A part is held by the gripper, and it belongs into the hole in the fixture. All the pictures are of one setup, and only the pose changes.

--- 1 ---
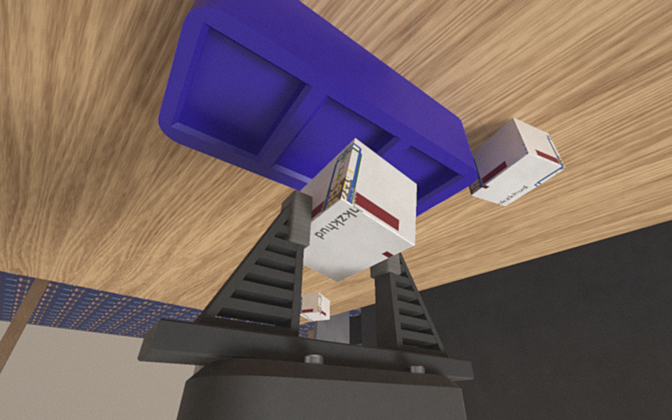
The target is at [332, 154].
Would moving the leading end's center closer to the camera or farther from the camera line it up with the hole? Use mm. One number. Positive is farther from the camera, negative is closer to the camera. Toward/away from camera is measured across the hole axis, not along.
10.2
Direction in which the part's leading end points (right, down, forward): [0.17, -0.76, 0.63]

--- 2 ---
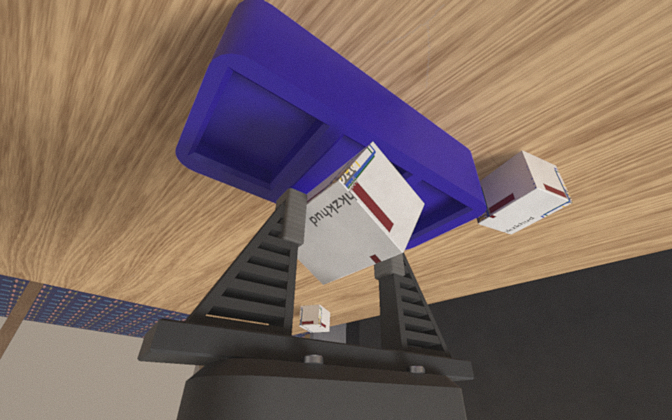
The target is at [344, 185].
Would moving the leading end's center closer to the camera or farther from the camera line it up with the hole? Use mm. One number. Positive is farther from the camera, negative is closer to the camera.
16.7
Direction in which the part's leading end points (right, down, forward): [0.42, -0.55, 0.72]

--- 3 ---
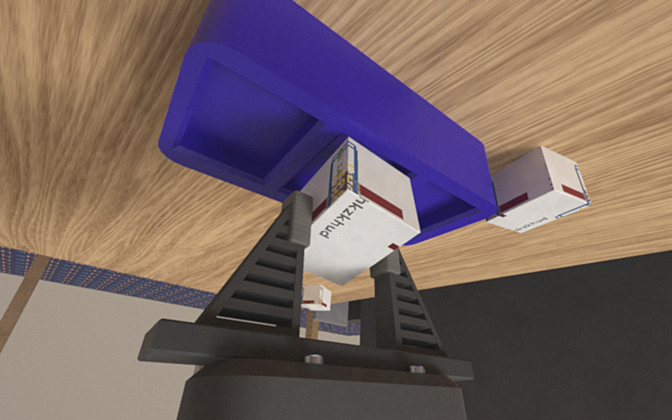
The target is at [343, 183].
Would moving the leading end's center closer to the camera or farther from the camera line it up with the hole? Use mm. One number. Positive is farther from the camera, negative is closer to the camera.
9.8
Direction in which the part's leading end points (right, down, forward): [0.02, -0.71, 0.71]

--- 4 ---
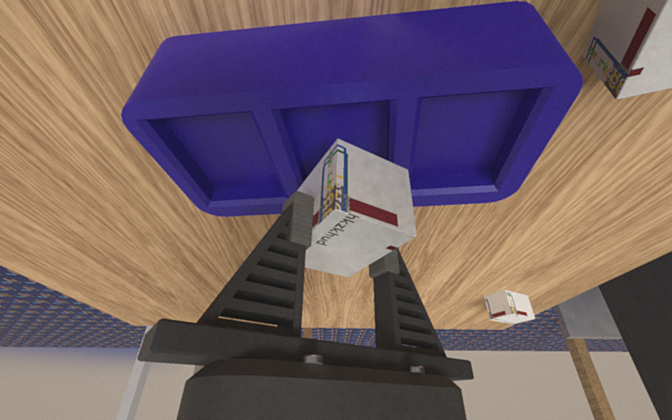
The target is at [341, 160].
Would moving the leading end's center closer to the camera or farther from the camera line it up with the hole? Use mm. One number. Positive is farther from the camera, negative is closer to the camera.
-7.5
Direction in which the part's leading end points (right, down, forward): [0.01, -0.84, 0.55]

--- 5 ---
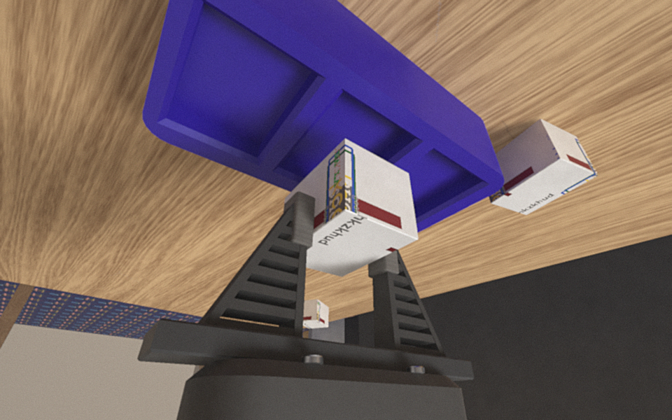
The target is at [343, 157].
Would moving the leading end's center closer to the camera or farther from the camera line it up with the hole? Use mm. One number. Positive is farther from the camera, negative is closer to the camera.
0.0
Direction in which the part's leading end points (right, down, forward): [0.00, -0.84, 0.54]

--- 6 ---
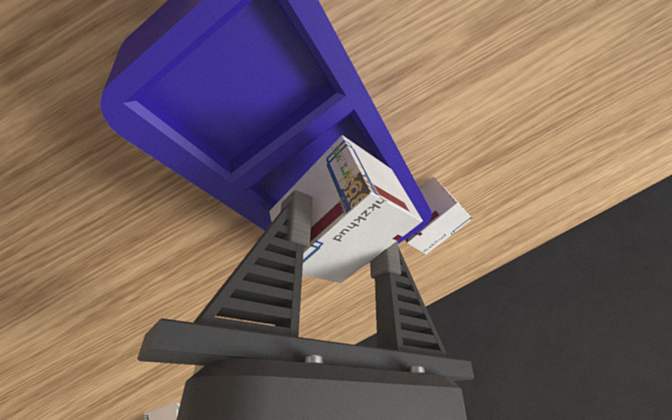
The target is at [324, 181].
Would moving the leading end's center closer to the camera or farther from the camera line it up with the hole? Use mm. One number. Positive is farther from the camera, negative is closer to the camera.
2.6
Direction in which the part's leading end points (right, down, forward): [-0.30, -0.73, 0.61]

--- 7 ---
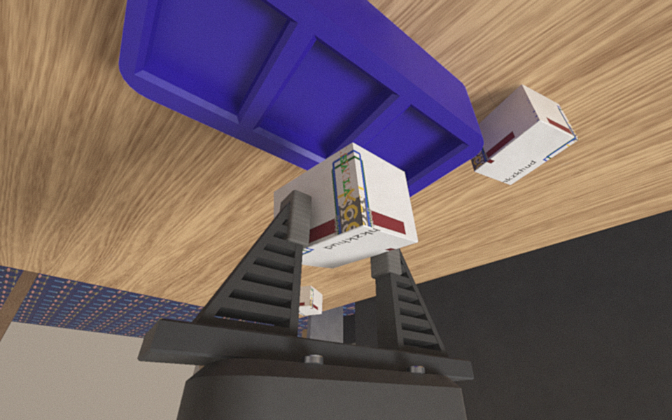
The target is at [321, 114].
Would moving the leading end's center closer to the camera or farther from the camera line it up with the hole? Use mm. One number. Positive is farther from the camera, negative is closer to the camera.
-5.6
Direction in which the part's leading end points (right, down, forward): [-0.10, -0.92, 0.38]

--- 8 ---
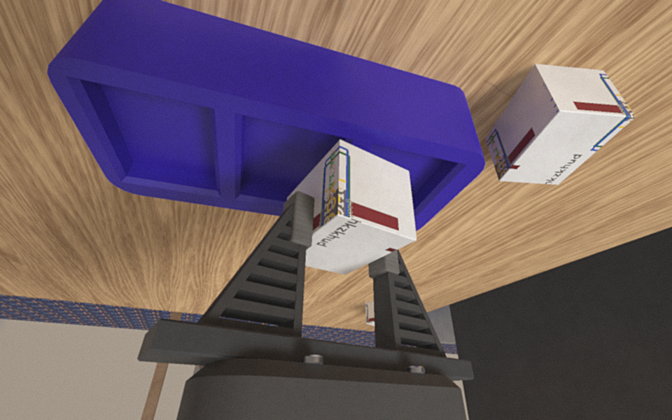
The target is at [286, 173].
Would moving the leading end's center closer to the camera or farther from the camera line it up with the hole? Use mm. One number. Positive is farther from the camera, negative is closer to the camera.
4.0
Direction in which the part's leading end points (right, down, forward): [0.01, -0.87, 0.50]
